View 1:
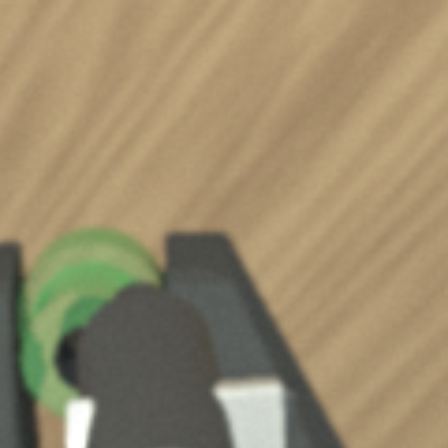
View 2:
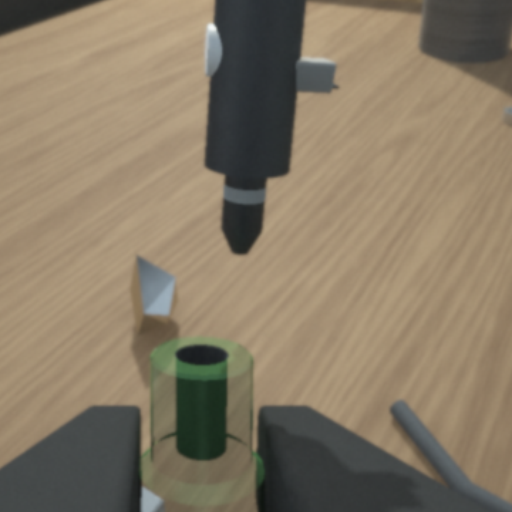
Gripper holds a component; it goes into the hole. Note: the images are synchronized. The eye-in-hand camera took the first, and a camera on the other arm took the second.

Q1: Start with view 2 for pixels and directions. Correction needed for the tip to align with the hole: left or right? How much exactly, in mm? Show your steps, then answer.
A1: Tip at (239, 251), hole at (201, 354)
Gap along the axis ≈ 10.7 mm
Pushed straight in, it lands at (238, 329)
Its miss has a component of 37.0 px right
Scale that way ≈ 7.76 px/mm
Offset = 37.0 / 7.76 = 4.8 mm
=> left, 4.8 mm
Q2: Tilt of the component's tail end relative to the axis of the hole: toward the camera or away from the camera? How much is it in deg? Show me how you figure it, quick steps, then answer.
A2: If it were straight, the component would be seen about 77° from end-on
It's seen about 68° from end-on
Its tail end leans 77 - 68 = 9° toward the camera, so its tip points away from the camera
=> toward, 9°
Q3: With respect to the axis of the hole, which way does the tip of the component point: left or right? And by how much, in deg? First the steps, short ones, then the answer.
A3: Tip at (239, 251)
30 mm back along its center line: (258, 24)
If it were straight, that would be at (241, 25)
The difference has a component of 15.0 px right
At about 7.93 px/mm, that's 15.0 / 7.93 = 1.9 mm
Its tail end leans asin(1.9 / 30) = 4° that way, so its tip points left
=> left, 4°
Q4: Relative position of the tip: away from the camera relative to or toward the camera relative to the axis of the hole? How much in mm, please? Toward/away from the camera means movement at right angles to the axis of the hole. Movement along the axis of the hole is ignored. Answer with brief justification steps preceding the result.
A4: View 2: tip at (239, 251), hole at (201, 354)
View 1: tip at (138, 296), hole at (87, 358)
Let g be the gap along the axis, d the offset away from view 2's camera, and s the offset to the right in view 2
s ≈ 4.8 mm
In view 2 it looks 13.3 mm out along the axis: 0.93 g + 0.38 d - 0.01 s = 13.3
In view 1 it looks -5.9 mm out along the axis: 0.29 g - 0.95 d - 0.11 s = -5.9
Solving: g = 10.7 mm, d = 8.9 mm
=> away, 8.9 mm
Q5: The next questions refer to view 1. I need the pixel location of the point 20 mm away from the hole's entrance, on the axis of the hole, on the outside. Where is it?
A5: (77, 429)
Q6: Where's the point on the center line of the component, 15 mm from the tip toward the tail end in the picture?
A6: (147, 371)
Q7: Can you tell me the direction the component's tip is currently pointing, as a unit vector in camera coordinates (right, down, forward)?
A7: [-0.05, -0.20, 0.98]
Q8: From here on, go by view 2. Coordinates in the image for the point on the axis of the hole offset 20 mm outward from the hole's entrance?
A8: (202, 192)
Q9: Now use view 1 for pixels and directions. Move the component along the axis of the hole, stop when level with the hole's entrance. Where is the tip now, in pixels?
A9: (139, 267)
